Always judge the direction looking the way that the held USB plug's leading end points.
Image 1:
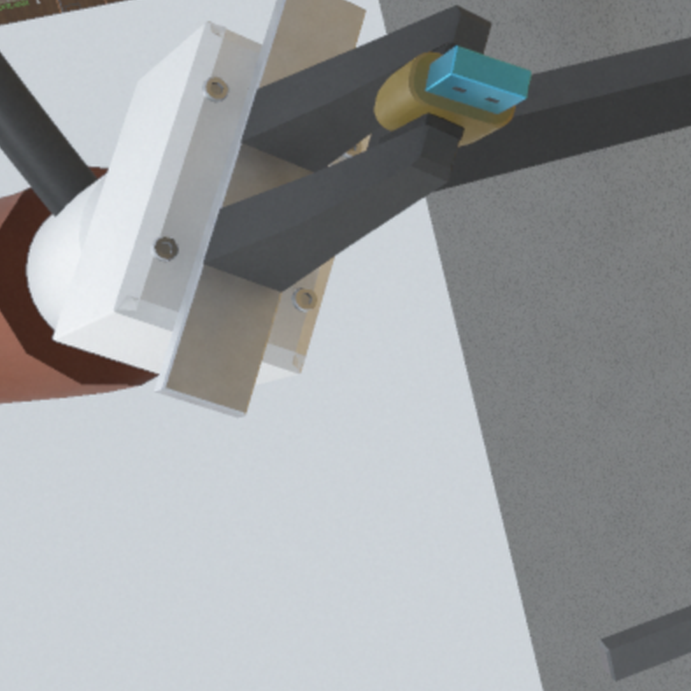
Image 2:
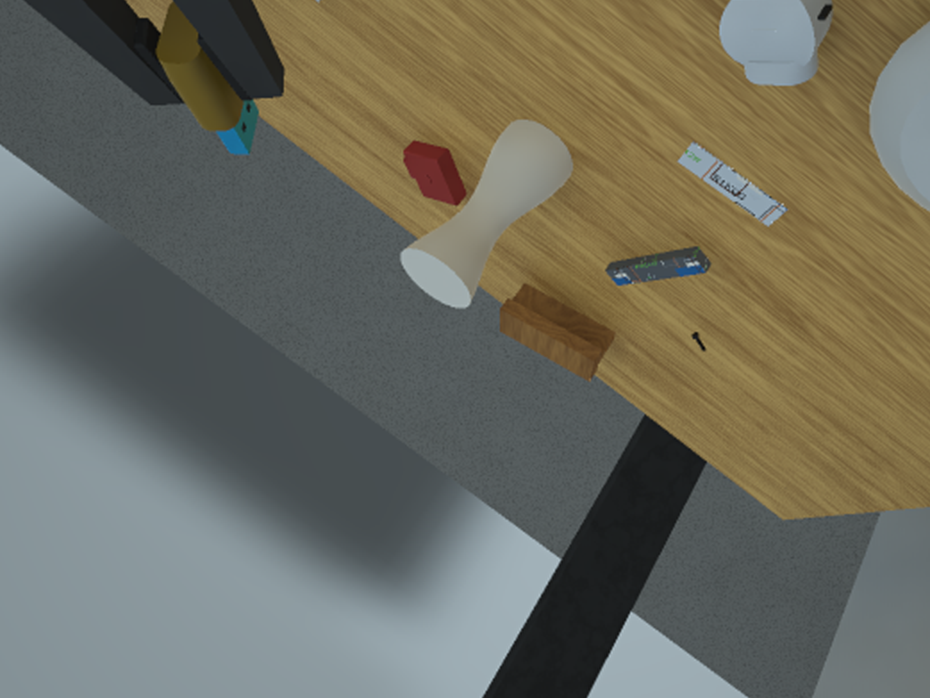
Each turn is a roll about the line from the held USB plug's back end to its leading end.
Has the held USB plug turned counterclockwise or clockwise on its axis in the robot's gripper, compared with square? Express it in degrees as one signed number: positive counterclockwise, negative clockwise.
-5

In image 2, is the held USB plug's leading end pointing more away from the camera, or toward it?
away

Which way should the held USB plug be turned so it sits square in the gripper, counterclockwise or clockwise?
counterclockwise
